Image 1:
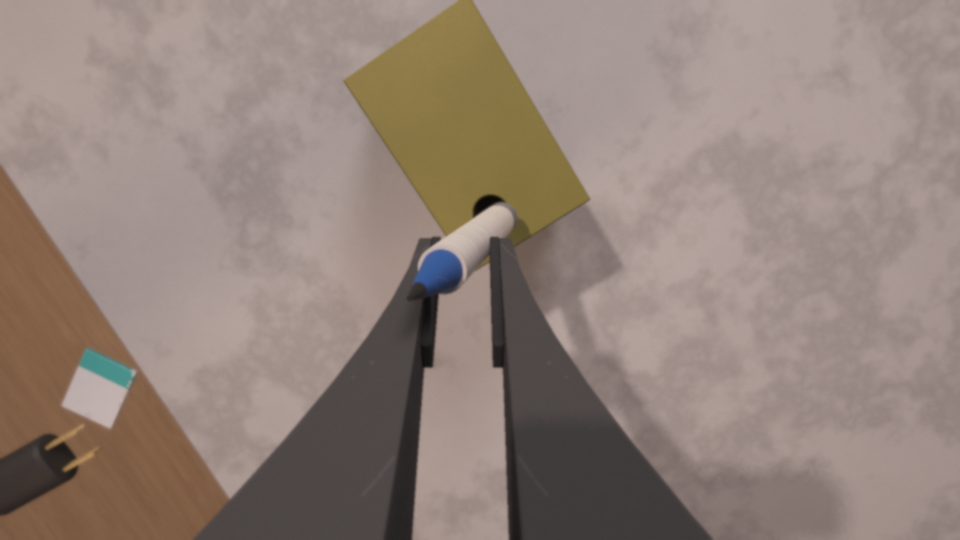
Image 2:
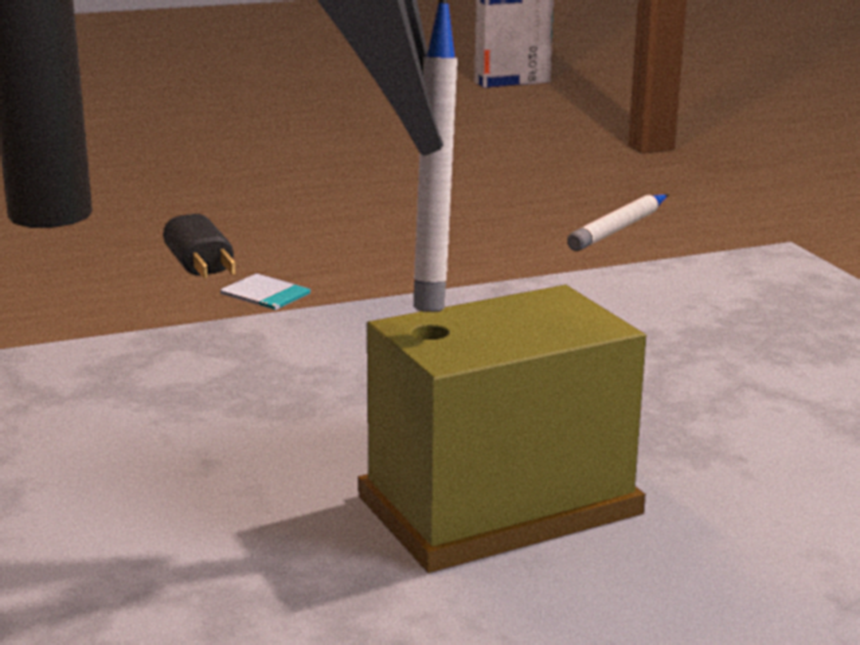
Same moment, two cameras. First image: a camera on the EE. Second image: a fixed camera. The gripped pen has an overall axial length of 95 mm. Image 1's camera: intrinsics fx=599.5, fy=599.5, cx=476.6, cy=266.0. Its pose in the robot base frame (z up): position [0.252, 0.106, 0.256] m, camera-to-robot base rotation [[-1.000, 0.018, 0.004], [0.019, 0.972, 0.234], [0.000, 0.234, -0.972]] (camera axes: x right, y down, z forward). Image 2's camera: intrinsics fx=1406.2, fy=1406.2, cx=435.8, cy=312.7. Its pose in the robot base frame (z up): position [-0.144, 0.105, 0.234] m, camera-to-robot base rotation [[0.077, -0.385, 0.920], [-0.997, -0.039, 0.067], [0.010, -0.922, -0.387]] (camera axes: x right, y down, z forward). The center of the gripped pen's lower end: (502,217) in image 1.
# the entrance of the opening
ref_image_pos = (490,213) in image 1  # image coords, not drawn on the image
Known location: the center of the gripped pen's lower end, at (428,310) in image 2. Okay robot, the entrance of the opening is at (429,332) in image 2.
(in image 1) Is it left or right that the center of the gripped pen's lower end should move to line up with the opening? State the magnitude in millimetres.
left, 3.5 mm
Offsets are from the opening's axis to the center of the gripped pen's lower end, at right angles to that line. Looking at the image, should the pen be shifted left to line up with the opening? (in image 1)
Yes
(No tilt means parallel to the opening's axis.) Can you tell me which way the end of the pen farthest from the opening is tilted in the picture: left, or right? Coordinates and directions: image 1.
Left
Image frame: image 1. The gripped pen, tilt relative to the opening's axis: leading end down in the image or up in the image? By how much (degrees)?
down, 1 degree
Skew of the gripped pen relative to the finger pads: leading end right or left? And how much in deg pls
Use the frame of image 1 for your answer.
right, 11 degrees
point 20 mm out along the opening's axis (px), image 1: (492,223)
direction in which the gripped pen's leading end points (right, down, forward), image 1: [0.20, -0.21, 0.96]
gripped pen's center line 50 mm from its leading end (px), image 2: (436,143)
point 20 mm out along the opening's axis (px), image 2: (430,270)
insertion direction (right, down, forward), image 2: [-0.01, 0.92, 0.39]
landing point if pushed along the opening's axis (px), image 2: (428,336)
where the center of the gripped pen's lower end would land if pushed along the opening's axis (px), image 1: (501,213)
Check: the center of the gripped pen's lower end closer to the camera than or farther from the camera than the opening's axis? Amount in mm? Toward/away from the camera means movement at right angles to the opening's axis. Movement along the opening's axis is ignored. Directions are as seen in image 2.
closer, 3.4 mm
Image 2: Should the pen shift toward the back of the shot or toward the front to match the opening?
Toward the back
